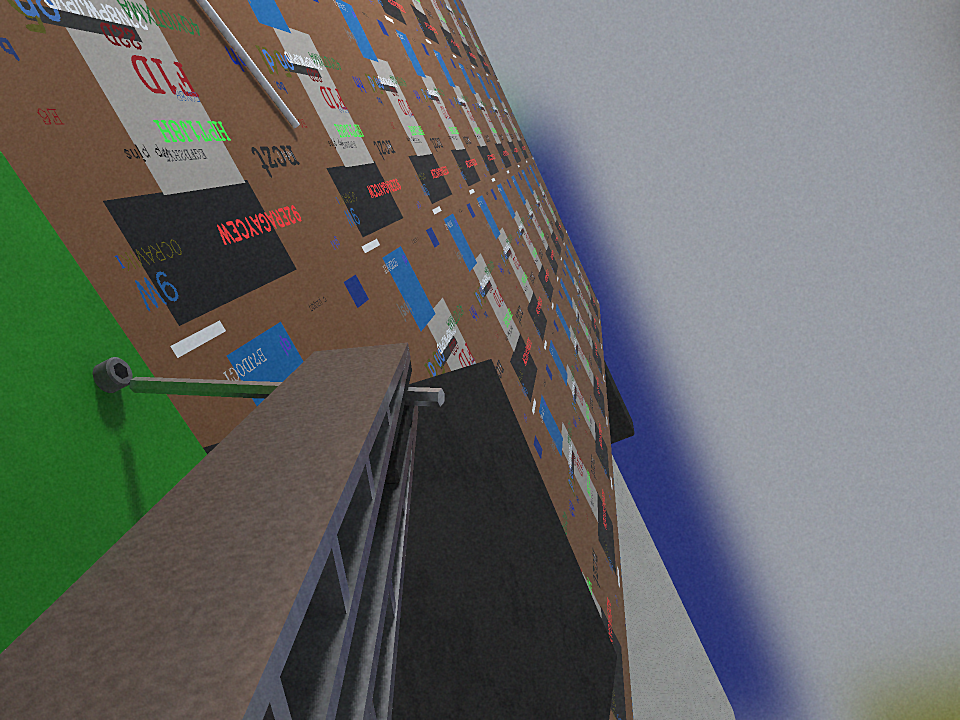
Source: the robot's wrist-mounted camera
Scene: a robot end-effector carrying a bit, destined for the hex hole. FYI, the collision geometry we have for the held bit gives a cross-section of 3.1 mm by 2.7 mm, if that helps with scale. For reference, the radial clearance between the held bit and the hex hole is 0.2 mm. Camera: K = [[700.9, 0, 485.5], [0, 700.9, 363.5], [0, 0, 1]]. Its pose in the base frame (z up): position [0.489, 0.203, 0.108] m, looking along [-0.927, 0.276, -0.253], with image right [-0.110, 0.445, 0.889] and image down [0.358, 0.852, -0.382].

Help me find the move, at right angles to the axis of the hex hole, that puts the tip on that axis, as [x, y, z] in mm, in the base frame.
[0.0, -3.5, 0.0]
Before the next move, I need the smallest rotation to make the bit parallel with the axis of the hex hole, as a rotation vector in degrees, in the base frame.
[21, -11, 0]
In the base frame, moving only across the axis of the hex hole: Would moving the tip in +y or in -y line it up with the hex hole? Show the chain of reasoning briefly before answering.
Move down in the image ≈ -3.4 mm, along [0.08, 1.00, 0.00]
Move away from the camera ≈ -0.3 mm, along [-1.00, 0.08, 0.00]
y: -3.4 × 1.0 + -0.3 × 0.08 = -3.4 mm
So: -y
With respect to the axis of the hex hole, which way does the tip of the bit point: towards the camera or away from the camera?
away
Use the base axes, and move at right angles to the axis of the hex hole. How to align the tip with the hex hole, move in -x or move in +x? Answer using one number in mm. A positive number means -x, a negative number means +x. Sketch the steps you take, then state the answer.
Move down in the image ≈ -3.4 mm, along [0.08, 1.00, 0.00]
Move away from the camera ≈ -0.3 mm, along [-1.00, 0.08, 0.00]
x: -3.4 × 0.08 + -0.3 × -1.0 = 0.0 mm
So: 0.0
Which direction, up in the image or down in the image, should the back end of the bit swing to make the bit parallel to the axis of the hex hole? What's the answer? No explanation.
up
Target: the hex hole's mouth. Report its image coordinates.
(121, 370)
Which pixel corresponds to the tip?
(134, 384)
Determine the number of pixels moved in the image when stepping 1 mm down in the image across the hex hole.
5.3
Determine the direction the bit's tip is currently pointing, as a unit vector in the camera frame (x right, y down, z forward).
[-0.95, -0.02, 0.30]
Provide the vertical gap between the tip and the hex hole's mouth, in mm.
0.7 mm
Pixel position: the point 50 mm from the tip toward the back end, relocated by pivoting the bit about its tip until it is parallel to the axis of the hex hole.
(350, 278)
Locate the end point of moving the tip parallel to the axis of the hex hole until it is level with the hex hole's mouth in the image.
(131, 386)
